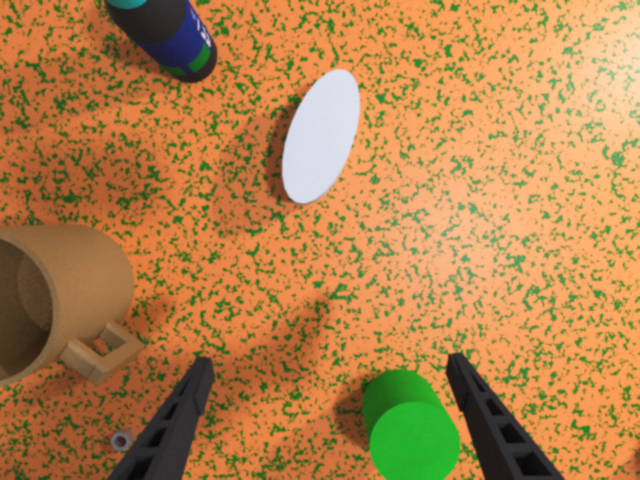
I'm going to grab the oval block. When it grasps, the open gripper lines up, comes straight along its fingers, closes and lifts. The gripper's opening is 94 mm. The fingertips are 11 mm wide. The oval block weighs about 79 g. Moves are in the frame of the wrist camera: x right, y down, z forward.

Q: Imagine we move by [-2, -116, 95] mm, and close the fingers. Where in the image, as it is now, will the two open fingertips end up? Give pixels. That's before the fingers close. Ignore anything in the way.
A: [251, 141] and [393, 138]

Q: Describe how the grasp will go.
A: It's held firmly, and lifts cleanly.

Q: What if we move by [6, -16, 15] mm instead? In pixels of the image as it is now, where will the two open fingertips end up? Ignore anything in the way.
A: [236, 319] and [447, 315]

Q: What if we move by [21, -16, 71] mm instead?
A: [282, 299] and [441, 296]
